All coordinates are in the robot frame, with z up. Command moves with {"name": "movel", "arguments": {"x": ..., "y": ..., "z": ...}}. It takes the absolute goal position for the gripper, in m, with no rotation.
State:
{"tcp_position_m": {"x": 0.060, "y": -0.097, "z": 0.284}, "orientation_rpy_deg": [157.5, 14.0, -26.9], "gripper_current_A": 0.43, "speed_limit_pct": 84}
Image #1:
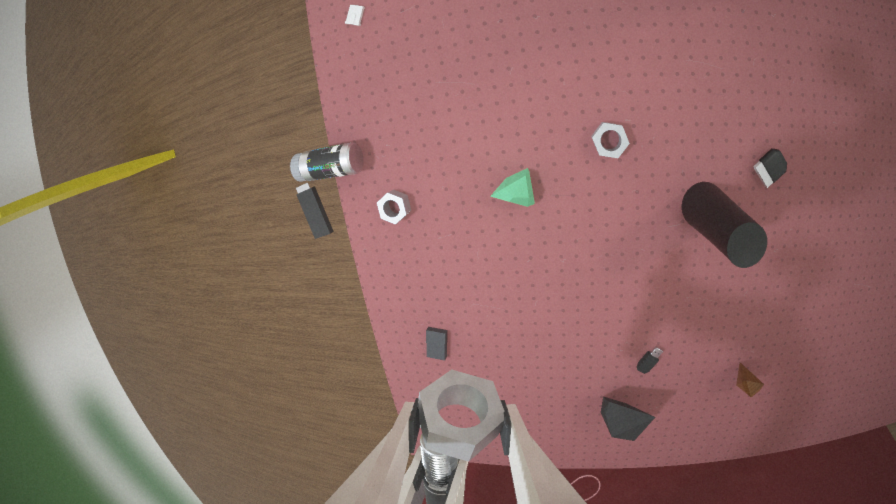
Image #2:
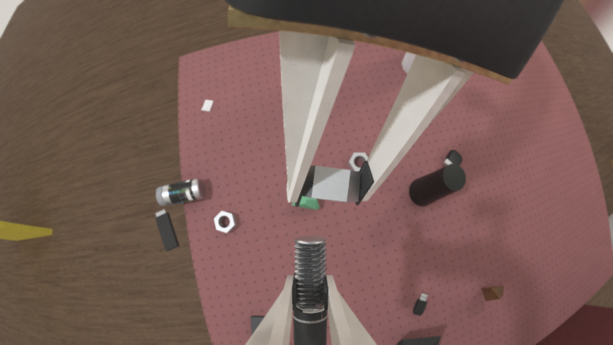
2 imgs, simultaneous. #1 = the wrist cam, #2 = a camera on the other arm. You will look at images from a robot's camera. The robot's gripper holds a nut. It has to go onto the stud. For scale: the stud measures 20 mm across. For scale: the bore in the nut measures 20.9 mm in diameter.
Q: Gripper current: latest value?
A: 0.43 A

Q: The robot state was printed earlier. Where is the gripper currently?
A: {"x": 0.060, "y": -0.097, "z": 0.284}

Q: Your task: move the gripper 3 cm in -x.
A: {"name": "movel", "arguments": {"x": 0.030, "y": -0.097, "z": 0.284}}
